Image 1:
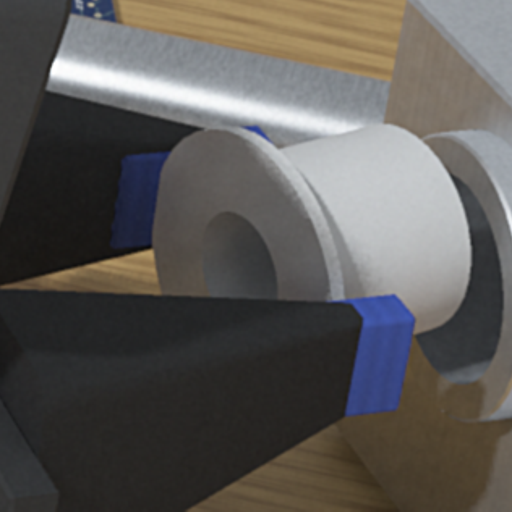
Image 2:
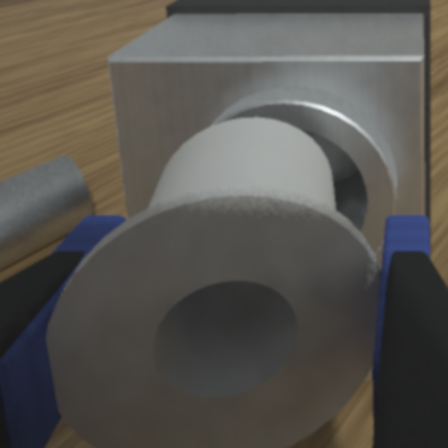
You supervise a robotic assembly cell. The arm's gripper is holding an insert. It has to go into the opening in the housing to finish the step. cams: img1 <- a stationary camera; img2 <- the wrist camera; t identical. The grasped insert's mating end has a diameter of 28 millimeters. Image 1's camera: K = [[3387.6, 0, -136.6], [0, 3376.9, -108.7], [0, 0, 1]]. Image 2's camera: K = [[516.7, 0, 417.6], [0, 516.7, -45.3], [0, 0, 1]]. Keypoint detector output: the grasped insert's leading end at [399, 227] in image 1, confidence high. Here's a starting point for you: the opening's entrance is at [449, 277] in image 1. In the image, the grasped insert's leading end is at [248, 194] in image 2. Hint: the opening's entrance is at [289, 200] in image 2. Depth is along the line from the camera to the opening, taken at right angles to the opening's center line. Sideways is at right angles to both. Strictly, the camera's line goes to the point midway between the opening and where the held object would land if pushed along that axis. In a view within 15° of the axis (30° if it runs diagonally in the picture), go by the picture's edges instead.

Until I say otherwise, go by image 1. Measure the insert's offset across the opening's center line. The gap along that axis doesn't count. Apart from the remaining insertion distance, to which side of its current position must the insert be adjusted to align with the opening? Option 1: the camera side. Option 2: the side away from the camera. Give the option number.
1
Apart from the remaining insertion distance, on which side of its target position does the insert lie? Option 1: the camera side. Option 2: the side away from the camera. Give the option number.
2
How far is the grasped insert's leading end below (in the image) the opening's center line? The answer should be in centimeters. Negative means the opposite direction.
-0.73
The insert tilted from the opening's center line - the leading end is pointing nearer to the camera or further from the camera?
Further
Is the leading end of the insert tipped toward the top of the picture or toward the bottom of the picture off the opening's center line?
Up
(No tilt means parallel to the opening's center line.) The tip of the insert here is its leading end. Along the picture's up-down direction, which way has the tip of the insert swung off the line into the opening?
Upward
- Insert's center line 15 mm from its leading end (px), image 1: [310, 252]
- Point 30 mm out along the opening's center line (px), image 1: [244, 299]
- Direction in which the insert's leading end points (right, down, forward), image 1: [0.85, -0.17, 0.50]
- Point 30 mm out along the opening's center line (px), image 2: [229, 360]
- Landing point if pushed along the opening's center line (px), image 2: [258, 173]
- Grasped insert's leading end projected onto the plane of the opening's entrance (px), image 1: [438, 223]
